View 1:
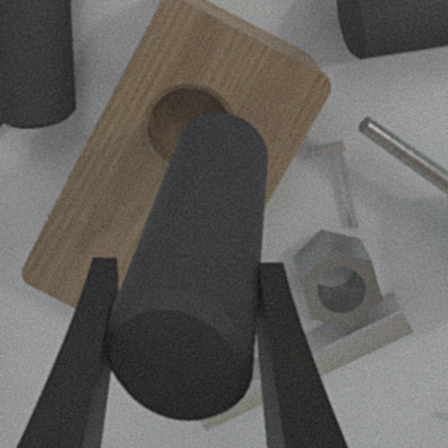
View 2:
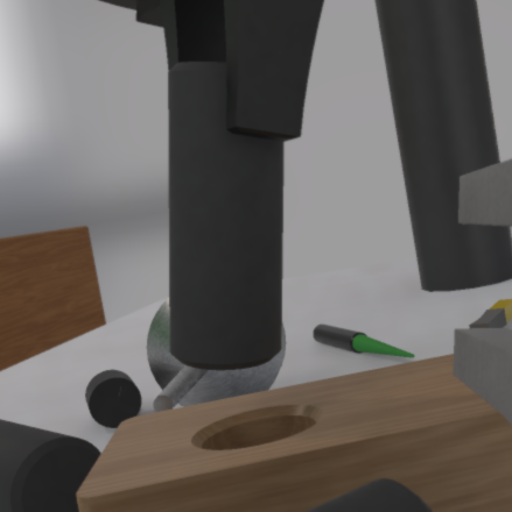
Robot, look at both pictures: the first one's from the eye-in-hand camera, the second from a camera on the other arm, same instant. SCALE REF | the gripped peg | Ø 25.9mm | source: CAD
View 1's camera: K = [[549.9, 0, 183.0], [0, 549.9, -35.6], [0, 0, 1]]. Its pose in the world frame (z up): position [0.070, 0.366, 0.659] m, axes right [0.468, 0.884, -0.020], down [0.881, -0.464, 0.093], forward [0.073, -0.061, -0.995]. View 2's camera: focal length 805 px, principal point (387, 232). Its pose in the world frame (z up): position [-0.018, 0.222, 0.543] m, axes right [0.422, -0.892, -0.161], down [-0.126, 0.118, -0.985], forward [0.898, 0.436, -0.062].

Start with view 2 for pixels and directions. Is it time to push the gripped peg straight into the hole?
Not yet. Swing the gripped peg's tail end 10 degrees to the left and 6 degrees away from the viewer, pivoting on its leading end. Shift the gripped peg 4.4 mm to the right and 8.7 mm toward the viewer. Then slide it straight in.
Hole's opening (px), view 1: (188, 130)
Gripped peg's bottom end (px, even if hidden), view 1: (222, 151)
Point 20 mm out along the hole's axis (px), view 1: (188, 159)
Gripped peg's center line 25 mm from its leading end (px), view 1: (210, 206)
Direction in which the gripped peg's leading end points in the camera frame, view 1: [0.19, -0.20, 0.96]
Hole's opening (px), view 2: (258, 425)
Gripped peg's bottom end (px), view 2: (226, 356)
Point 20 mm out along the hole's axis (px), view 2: (243, 340)
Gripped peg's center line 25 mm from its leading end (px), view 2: (226, 252)
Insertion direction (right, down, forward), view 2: [0.16, 0.99, 0.06]
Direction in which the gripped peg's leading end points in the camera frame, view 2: [-0.03, 0.99, 0.13]
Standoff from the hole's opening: 15.5 mm
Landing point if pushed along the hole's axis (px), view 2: (237, 420)
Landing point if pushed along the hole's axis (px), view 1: (219, 129)
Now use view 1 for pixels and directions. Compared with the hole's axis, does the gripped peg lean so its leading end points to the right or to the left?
Right
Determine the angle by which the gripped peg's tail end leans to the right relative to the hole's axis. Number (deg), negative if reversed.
-10
